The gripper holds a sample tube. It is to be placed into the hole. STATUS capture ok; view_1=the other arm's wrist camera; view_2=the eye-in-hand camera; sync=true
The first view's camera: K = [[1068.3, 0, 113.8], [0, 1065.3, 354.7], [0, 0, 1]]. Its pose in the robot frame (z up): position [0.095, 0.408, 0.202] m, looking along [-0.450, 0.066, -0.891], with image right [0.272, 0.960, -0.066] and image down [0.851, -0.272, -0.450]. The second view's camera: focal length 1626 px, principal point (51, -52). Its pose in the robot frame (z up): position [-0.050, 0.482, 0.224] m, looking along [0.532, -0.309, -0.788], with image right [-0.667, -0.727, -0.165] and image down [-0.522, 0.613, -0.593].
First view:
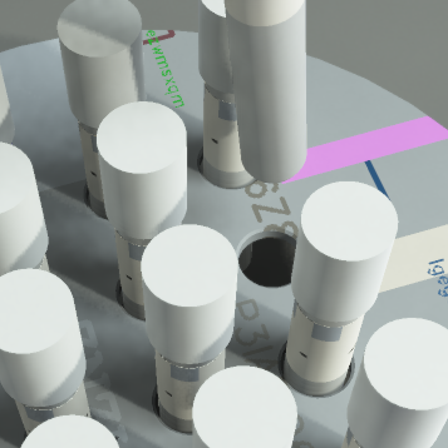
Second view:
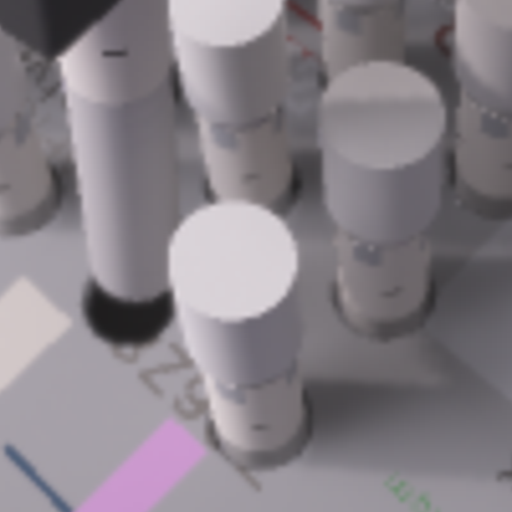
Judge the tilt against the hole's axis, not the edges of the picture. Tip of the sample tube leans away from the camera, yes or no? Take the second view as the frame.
No
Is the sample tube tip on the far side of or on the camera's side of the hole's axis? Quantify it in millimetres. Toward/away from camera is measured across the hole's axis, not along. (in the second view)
Camera's side, 4.9 mm
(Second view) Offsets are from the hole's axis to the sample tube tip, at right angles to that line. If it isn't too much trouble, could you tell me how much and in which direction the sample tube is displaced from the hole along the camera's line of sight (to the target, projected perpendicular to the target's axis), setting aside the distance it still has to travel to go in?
4.9 mm toward the camera
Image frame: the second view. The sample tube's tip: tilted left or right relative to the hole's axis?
Left
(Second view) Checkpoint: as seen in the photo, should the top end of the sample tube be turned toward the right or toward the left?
left
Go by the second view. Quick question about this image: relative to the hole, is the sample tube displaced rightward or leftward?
It's displaced rightward.
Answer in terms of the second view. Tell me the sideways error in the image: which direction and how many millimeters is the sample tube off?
Right, 1.7 mm
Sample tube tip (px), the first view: (273, 158)
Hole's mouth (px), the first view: (271, 257)
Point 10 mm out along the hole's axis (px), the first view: (276, 219)
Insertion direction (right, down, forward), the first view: [0.07, 0.45, 0.89]
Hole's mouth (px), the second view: (130, 300)
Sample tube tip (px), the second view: (137, 264)
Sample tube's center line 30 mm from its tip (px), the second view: (117, 74)
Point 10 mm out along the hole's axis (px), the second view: (118, 258)
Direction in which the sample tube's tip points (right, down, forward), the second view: [0.10, 0.67, 0.74]
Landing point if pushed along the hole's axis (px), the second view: (157, 337)
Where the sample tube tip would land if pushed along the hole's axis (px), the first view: (266, 228)
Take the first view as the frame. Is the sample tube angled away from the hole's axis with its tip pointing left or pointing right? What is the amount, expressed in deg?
Right, 5°
